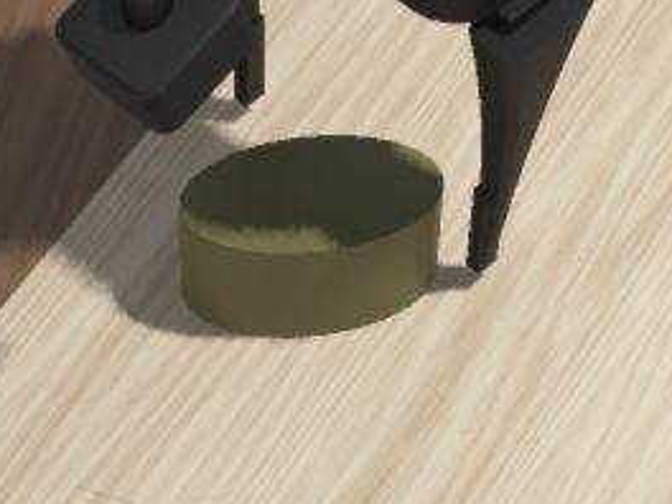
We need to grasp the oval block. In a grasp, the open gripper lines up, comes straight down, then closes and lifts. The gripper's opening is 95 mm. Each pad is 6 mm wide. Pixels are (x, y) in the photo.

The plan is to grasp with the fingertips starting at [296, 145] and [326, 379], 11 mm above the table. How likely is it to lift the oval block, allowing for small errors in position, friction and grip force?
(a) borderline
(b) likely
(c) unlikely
b
